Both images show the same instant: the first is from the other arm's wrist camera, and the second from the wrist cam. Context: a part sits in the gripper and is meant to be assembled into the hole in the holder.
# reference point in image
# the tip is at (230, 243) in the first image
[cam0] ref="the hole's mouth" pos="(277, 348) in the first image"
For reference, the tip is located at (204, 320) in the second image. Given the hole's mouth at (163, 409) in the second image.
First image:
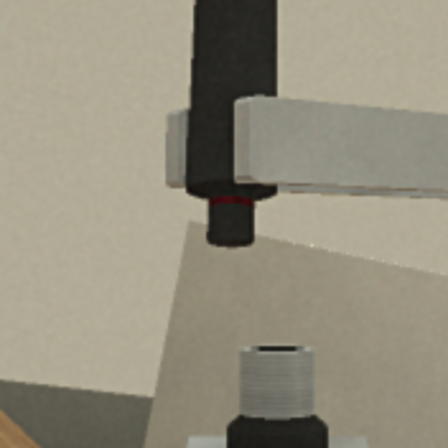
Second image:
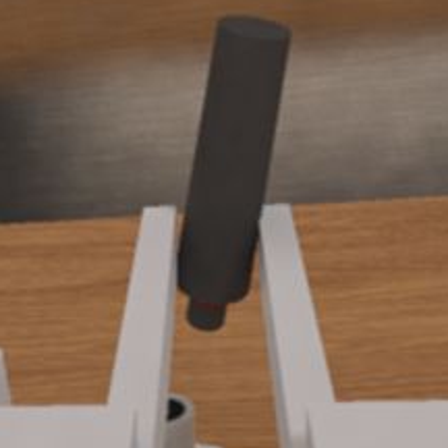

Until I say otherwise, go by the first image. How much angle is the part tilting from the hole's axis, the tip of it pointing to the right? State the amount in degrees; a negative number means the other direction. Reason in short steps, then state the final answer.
Tip at (230, 243)
20 mm back along its center line: (234, 83)
If it were straight, that would be at (230, 75)
The difference has a component of 2.7 px to the right
At about 8.27 px/mm, that's 2.7 / 8.27 = 0.3 mm
Its back end leans asin(0.3 / 20) = 1° that way, so its tip points to the left
Final answer: -1

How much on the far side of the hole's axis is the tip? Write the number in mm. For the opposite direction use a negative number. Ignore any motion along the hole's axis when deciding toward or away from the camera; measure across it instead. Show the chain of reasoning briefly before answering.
The first image: tip at (230, 243), hole at (277, 348)
The second image: tip at (204, 320), hole at (163, 409)
Let g be the gap along the axis, d the offset away from the first image's camera, and s the offset to the right in the first image
s ≈ -5.5 mm
In the first image it looks 12.4 mm out along the axis: 1.0 g + 0.1 d = 12.4
In the second image it looks 6.3 mm across the axis (right is positive): 0.8 d - 0.6 s = 6.3
Solving: g = 12.0 mm, d = 3.8 mm
Final answer: 3.8

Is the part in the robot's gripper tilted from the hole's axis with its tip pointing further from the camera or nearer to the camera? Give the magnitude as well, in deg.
12 degrees nearer

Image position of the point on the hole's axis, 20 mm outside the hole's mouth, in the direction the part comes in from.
(277, 175)

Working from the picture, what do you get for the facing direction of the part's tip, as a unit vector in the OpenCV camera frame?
[-0.01, 0.97, -0.24]

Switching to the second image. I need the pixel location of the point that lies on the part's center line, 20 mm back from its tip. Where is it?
(226, 195)

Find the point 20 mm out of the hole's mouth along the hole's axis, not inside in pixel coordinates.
(159, 277)

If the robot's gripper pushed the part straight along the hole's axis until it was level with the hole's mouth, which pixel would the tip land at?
(206, 399)

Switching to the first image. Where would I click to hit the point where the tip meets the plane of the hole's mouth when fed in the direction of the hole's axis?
(230, 345)
